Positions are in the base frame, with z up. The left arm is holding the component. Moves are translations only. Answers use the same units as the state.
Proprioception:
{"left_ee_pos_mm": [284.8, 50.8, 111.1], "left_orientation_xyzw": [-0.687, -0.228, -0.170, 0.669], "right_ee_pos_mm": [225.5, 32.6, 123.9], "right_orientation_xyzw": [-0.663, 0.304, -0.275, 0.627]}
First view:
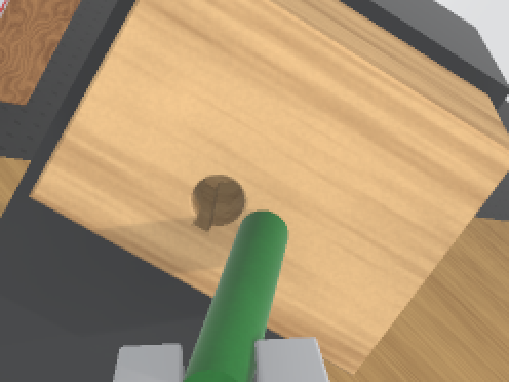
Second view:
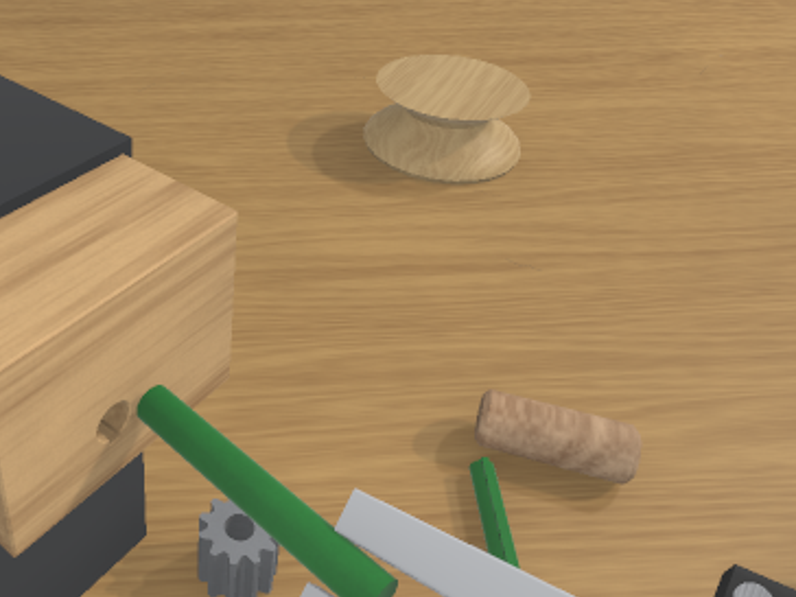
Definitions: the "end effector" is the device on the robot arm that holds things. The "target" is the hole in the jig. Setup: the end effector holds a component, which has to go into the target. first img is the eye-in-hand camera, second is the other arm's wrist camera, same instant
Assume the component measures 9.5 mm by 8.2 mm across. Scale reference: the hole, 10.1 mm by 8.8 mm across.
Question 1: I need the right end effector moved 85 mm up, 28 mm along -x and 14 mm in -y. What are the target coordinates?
[197.5, 18.6, 208.9]
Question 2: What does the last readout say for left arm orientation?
[-0.687, -0.228, -0.170, 0.669]
